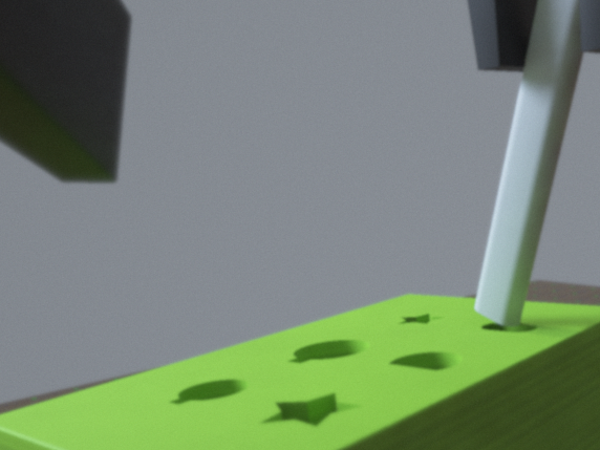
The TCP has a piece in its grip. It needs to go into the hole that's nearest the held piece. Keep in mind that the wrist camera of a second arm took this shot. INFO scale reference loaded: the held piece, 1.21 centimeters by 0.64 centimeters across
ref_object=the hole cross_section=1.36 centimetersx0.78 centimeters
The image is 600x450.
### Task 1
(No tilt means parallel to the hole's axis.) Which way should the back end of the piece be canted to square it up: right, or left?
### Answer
It should be canted left.
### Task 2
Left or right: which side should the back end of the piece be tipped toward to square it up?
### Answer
Left
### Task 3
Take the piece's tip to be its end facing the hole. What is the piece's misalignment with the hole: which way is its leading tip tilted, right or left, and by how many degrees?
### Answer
Left, 15 degrees
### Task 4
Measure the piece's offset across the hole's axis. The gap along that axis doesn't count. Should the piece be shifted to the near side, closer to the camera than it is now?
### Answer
Yes
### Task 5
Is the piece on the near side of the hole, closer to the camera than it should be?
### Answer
No
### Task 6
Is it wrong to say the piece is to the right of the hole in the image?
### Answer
Yes
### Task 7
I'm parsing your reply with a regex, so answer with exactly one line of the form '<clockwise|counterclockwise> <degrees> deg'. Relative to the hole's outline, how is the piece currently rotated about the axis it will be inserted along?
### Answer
clockwise 5 deg
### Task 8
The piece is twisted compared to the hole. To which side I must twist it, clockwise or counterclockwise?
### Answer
Counterclockwise
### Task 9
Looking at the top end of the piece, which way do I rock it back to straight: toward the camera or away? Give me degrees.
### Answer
Away from the camera, 13°
